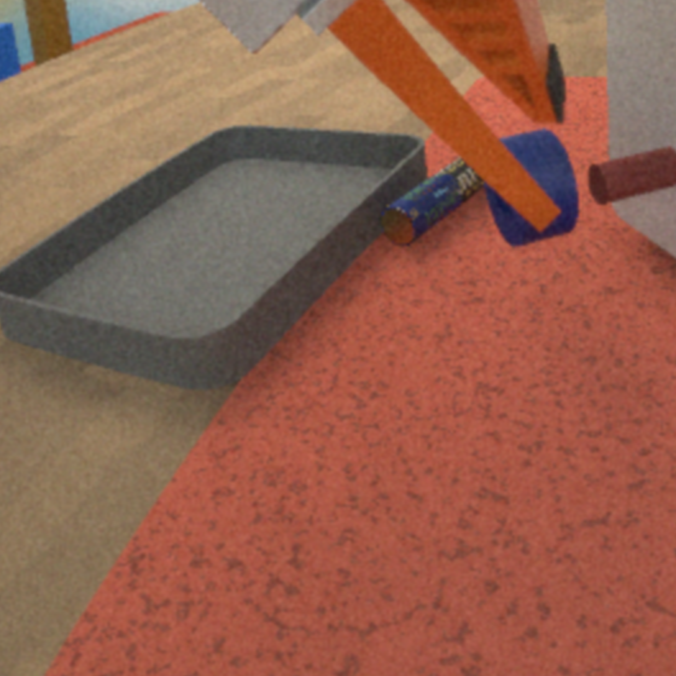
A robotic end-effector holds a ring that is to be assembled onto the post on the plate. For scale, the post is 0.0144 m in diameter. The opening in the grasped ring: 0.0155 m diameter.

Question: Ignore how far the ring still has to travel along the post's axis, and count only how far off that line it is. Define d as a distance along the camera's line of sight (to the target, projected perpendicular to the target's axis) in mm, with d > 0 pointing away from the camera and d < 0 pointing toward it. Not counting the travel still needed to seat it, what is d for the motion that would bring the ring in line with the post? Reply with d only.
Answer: -6

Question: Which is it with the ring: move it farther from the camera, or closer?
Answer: Move it closer to the camera, 6 mm.

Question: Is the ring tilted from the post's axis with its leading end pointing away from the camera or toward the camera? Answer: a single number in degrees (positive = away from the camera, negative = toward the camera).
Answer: -2

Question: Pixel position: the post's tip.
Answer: (597, 184)

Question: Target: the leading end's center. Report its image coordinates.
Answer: (555, 181)

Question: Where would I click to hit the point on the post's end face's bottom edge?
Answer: (602, 205)

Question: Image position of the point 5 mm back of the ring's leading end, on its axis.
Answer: (541, 184)

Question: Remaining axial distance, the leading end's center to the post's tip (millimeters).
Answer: 12 mm

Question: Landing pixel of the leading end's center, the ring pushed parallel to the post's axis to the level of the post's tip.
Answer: (586, 173)
